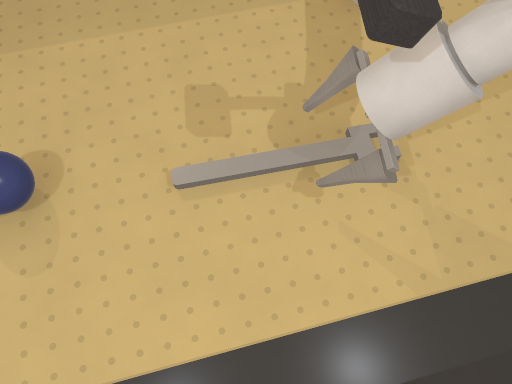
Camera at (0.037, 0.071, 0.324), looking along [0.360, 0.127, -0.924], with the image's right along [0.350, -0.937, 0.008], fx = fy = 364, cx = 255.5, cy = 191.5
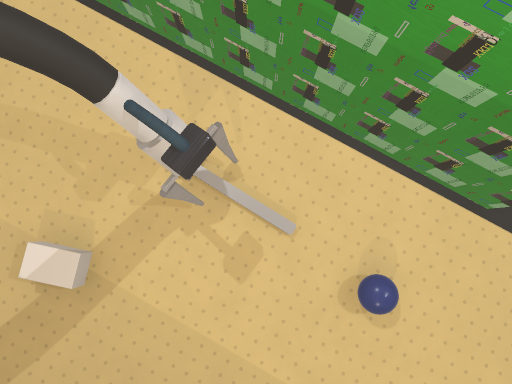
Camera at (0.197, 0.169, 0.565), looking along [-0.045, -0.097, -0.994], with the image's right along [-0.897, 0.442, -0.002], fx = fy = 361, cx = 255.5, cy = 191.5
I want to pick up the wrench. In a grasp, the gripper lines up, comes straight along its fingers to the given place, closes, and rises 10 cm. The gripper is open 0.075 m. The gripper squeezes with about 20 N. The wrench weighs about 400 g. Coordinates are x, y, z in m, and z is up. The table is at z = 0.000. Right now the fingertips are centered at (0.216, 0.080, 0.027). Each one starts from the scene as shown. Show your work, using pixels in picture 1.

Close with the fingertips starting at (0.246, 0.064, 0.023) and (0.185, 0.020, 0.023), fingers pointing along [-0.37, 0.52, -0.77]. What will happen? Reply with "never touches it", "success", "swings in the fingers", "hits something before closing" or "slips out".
Open fingertips: (335, 127) and (364, 196)
Their height above the table: 0.023 m
Way in: clear.
Between the pads: nothing. They close 0.012 m short of it.
Answer: never touches it

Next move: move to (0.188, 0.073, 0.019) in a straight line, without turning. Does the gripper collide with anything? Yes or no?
Path of the gripper's tip: (311, 145) to (307, 176)
Height above the table: 0.027 m to 0.019 m
Nothing is in the way.
Answer: No

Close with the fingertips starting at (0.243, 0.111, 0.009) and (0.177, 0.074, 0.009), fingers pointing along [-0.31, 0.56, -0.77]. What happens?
Open fingertips: (287, 123) and (301, 190)
Their height above the table: 0.009 m
Way in: clear.
The fingers overlap it by 0.007 m from their tips.
Width at the pads: 0.018 m
Once gripped, the pads press on it head-on.
Weight: about 400 g
Center of mass: (295, 157)
The pads can hold that.
Answer: It's held firmly, and lifts cleanly.
